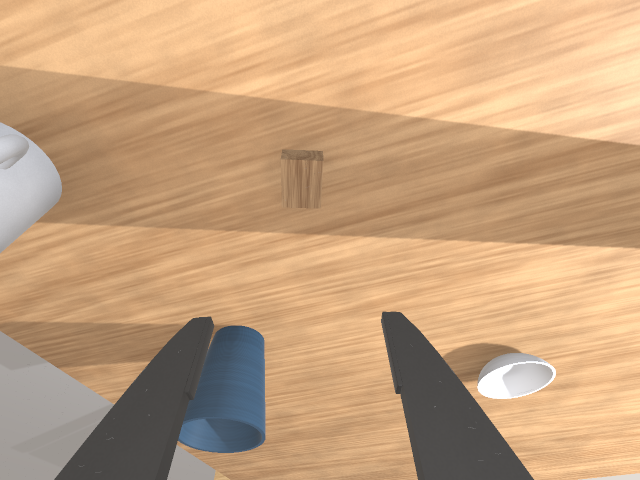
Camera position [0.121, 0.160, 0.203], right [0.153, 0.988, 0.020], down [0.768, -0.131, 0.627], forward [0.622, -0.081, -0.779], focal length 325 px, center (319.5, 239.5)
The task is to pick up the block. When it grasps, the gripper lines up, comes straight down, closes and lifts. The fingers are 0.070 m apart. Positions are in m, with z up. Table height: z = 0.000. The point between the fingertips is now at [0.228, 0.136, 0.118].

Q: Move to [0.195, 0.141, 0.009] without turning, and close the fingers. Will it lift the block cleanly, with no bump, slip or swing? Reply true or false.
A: false
